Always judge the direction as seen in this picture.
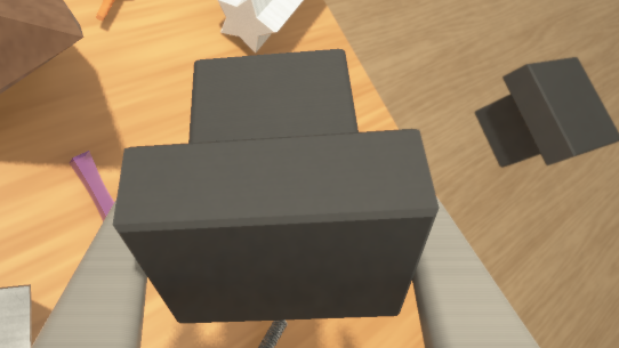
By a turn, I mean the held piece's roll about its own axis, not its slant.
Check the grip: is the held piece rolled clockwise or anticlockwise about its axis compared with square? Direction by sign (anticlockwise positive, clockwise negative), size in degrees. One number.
7
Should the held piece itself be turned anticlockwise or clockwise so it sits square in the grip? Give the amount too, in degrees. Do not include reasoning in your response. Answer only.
Clockwise, 7 degrees
